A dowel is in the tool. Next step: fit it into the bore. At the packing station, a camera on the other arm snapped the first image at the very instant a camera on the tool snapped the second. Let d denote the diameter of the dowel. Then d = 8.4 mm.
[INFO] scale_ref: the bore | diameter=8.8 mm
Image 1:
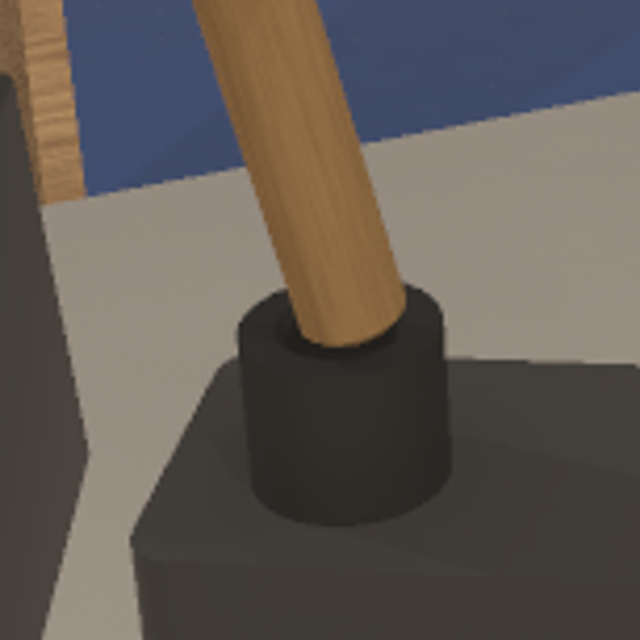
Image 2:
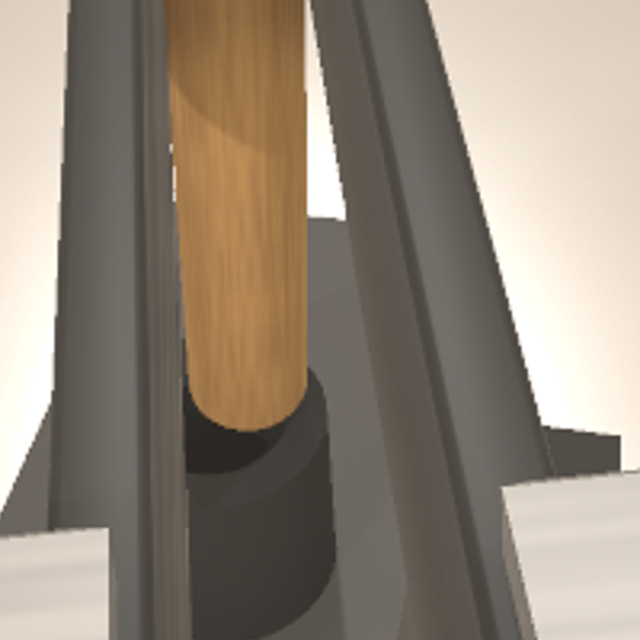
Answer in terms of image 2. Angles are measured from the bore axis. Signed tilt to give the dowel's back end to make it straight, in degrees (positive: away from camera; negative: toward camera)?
+11°
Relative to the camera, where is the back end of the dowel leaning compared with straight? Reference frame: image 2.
Toward the camera
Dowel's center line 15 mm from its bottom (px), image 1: (303,155)
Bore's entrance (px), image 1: (340,325)
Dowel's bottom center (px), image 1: (355,320)
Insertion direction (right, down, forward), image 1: [0.01, 0.92, 0.39]
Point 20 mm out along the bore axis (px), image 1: (322,92)
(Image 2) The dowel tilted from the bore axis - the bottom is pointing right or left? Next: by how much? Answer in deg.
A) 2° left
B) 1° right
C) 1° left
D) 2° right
A
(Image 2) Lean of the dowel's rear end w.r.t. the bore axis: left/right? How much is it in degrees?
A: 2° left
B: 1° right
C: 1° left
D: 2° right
D
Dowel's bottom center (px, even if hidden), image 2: (248,383)
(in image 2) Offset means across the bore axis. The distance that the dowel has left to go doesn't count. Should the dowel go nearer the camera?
Yes
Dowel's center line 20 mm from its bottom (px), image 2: (241,201)
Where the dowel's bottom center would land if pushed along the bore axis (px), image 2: (249,401)
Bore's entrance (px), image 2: (213,415)
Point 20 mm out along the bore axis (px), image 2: (191,192)
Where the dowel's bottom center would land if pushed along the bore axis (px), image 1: (357,340)
